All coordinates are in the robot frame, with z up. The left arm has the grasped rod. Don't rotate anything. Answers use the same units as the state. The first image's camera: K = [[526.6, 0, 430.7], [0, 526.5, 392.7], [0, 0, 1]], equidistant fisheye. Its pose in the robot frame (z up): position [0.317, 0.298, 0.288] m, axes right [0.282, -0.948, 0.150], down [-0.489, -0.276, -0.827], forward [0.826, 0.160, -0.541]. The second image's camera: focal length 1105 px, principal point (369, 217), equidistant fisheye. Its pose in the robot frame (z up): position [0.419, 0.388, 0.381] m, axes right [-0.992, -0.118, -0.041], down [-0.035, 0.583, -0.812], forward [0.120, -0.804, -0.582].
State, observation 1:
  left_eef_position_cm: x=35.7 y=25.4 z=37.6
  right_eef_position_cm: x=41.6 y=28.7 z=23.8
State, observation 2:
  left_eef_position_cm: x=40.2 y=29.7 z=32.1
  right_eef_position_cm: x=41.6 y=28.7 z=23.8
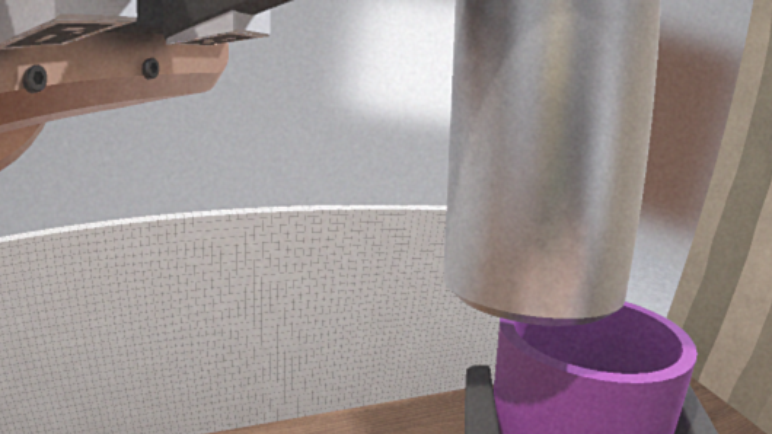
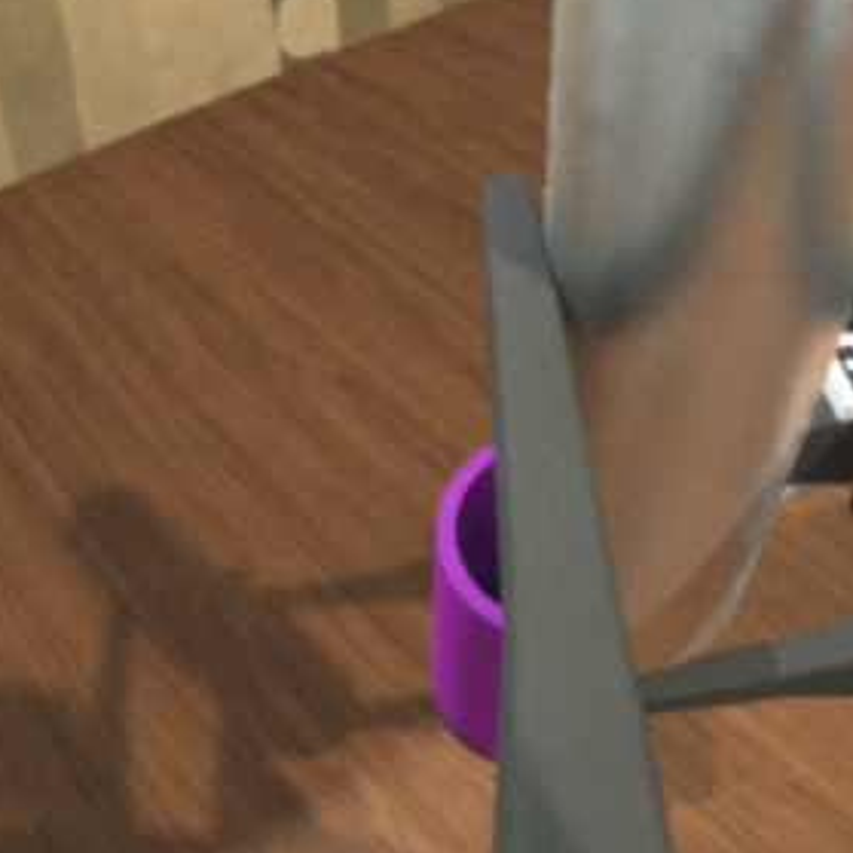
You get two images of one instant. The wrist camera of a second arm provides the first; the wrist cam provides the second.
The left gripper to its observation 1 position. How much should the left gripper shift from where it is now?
x=-4.5 y=-4.3 z=5.5
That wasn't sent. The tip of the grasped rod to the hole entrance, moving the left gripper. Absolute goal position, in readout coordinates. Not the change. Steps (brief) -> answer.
Now at x=40.2 y=29.7 z=32.1
Move by x=0.8 y=-1.3 z=-0.6
x: 40.2 + 0.8 = 41.0
y: 29.7 - 1.3 = 28.4
z: 32.1 - 0.6 = 31.5
Final answer: x=41.0 y=28.4 z=31.5
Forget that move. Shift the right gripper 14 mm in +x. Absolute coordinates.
x=43.0 y=28.7 z=23.8
